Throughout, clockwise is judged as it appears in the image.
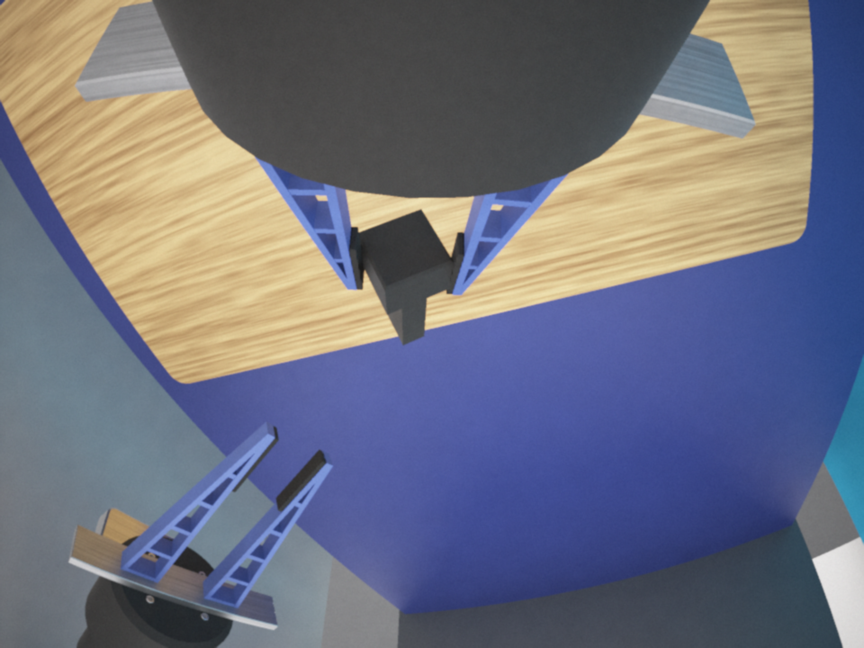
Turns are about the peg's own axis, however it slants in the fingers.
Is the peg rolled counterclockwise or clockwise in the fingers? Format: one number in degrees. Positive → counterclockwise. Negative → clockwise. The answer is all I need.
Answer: 27
